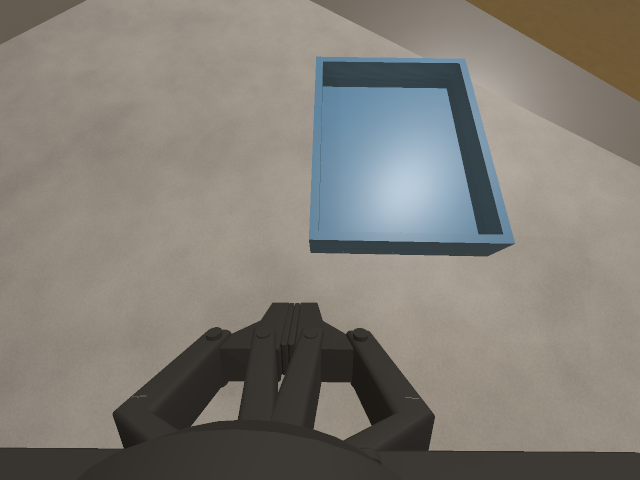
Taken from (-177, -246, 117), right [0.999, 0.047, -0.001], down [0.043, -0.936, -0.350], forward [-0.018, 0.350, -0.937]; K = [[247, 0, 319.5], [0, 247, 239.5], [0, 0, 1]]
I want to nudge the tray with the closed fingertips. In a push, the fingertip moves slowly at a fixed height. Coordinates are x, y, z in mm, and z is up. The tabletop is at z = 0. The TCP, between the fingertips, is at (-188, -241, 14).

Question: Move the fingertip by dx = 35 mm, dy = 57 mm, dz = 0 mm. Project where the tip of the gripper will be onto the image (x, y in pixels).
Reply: (378, 194)

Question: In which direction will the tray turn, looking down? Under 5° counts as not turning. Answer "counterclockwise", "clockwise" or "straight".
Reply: straight

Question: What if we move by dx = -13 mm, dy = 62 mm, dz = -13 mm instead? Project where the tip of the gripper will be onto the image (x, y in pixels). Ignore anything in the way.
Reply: (282, 195)

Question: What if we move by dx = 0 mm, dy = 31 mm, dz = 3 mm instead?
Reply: (300, 242)
